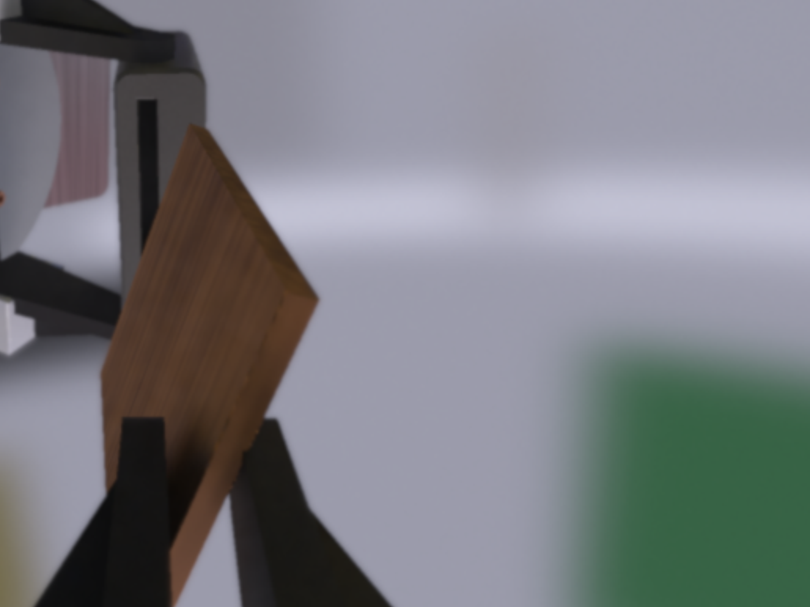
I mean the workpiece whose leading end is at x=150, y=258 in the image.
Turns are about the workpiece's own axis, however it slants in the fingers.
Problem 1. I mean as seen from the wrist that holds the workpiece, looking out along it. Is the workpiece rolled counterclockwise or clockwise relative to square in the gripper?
clockwise
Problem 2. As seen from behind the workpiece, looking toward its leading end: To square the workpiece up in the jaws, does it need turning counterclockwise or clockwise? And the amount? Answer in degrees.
19° counterclockwise
